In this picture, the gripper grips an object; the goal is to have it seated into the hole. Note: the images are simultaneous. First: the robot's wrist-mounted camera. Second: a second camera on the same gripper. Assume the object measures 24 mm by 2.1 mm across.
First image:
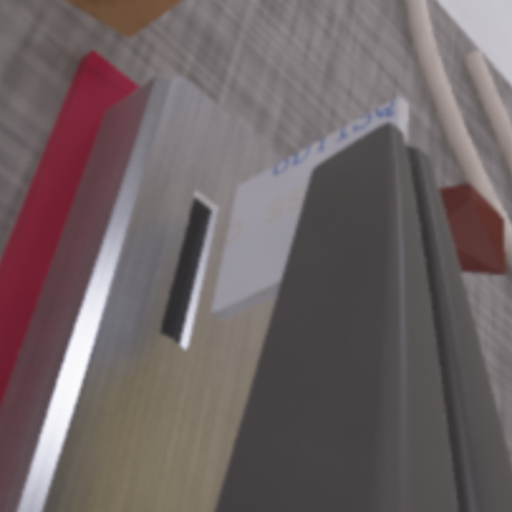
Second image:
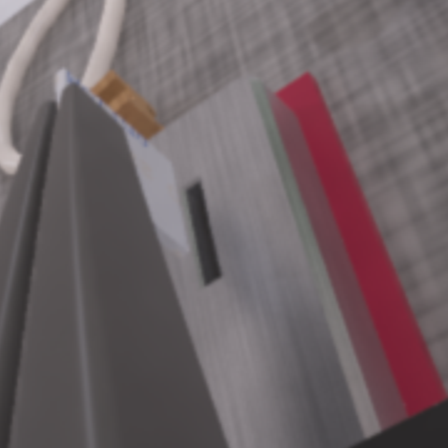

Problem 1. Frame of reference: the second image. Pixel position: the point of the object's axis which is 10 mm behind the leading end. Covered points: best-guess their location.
[142, 179]

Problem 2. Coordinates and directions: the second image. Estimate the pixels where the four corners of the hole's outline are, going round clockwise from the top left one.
[182, 188], [198, 178], [219, 275], [202, 285]

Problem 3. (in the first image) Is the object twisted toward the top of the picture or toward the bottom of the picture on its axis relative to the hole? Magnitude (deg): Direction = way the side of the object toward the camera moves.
0°

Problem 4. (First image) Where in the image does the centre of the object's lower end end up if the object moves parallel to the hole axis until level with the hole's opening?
[191, 269]

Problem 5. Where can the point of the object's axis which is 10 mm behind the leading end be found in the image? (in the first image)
[278, 225]

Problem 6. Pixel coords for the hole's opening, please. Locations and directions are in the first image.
[191, 265]

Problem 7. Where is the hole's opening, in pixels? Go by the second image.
[200, 229]

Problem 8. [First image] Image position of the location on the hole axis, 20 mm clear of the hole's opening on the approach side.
[287, 215]

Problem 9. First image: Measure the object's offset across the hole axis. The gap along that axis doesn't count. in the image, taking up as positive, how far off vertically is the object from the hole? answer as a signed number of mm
-0.7 mm

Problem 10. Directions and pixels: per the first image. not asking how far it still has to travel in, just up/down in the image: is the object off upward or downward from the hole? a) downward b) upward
a

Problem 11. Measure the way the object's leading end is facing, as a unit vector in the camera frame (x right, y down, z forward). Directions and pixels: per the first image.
[-0.77, 0.38, 0.51]

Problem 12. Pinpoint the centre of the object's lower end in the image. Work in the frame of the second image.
[176, 208]

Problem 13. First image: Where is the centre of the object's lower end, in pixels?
[229, 250]

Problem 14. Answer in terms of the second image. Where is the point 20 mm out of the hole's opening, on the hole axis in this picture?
[133, 172]

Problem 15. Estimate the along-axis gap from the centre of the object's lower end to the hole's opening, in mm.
8.1 mm

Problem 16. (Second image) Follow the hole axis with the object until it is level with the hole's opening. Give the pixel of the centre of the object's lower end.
[202, 230]

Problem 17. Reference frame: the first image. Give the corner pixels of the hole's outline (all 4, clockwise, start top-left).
[197, 194], [215, 208], [183, 343], [163, 330]
